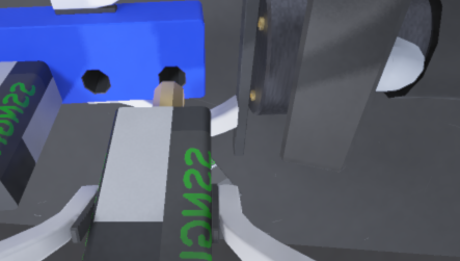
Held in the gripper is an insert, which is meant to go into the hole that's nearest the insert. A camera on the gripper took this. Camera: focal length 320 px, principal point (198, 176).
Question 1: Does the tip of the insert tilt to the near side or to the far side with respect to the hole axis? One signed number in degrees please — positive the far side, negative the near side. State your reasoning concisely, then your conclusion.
If it were straight, the insert would be seen about 33° from end-on
It's seen about 42° from end-on
Its back end leans 42 - 33 = 9° to the far side, so its tip points to the near side
=> -9

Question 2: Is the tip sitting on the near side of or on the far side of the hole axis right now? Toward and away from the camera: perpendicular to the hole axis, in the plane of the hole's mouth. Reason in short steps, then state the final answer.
Tip at (169, 92), hole at (172, 78)
Gap along the axis ≈ 22.7 mm
Pushed straight in, it lands at (170, 64)
Its miss has a component of 14.2 px to the near side
Scale that way ≈ 1.99 px/mm
Offset = 14.2 / 1.99 = 7.1 mm
=> near side

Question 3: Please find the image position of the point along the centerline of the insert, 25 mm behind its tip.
(165, 139)

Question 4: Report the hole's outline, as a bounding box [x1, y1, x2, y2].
[159, 66, 185, 90]

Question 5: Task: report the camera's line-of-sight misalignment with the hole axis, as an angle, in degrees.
30

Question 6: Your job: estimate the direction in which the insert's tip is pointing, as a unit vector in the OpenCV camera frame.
[0.02, -0.83, 0.56]
